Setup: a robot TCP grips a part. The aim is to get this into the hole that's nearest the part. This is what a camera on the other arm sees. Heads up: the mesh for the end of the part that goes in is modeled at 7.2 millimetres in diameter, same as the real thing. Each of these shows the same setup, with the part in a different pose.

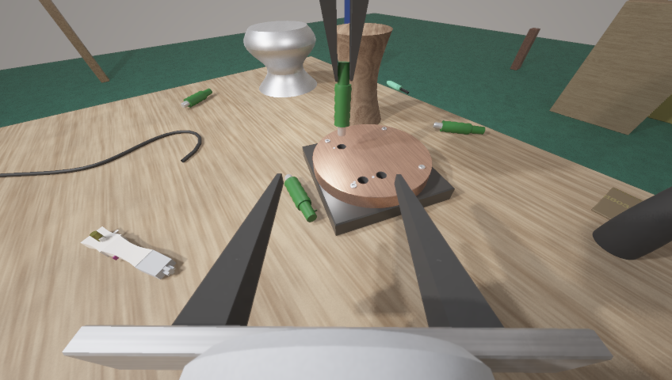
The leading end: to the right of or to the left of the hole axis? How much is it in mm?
0 mm

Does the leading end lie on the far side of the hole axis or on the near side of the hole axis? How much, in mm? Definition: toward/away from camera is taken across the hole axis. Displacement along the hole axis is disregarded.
3 mm to the near side
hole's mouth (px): (341, 146)
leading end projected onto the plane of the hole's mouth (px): (341, 148)

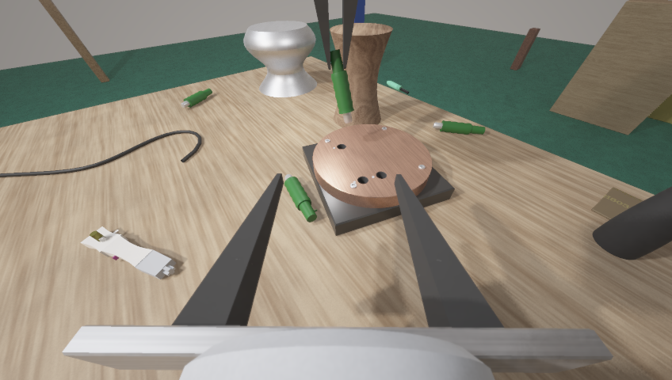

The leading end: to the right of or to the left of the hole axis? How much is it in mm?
7 mm right

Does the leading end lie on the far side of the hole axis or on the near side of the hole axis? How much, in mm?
8 mm to the far side
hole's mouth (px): (341, 146)
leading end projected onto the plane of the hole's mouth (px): (348, 141)
